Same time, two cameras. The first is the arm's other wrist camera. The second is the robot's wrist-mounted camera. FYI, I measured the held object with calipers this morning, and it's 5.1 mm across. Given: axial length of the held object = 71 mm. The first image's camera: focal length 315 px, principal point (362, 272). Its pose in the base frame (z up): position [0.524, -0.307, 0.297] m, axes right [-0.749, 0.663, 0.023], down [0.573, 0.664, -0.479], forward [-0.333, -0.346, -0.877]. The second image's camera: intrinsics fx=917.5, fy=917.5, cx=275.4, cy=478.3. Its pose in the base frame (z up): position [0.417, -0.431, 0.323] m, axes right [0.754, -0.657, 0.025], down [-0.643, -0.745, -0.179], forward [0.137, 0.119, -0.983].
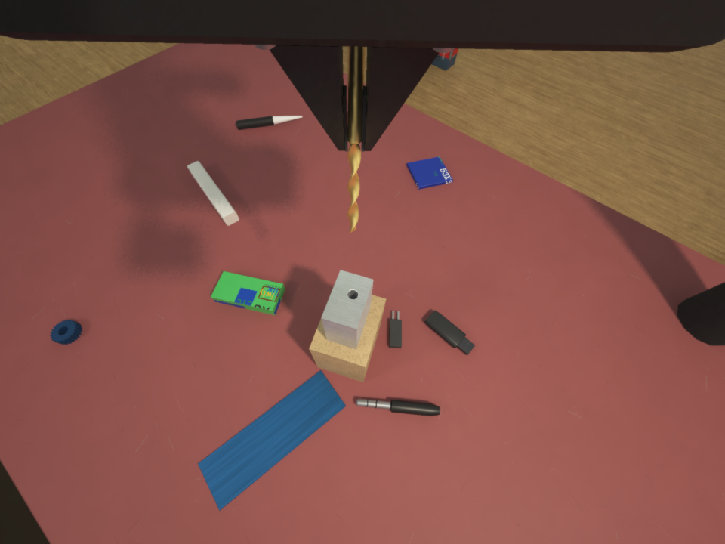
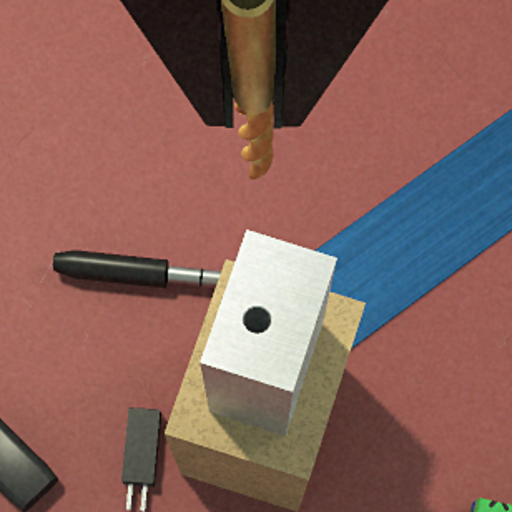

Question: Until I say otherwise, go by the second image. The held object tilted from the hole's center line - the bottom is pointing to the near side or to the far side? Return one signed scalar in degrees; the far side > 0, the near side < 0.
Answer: 17
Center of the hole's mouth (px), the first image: (352, 294)
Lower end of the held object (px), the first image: (352, 229)
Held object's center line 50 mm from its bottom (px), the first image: (355, 108)
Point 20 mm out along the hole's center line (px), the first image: (352, 280)
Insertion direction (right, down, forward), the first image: [-0.02, 0.48, 0.88]
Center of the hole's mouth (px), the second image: (257, 319)
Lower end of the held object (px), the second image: (258, 165)
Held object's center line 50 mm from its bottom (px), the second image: (252, 63)
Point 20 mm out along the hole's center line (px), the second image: (257, 288)
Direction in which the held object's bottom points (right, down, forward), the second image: [-0.01, -0.11, 0.99]
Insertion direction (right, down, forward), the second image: [-0.03, 0.18, 0.98]
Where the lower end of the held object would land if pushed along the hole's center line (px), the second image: (256, 316)
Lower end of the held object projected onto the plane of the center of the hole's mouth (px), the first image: (353, 295)
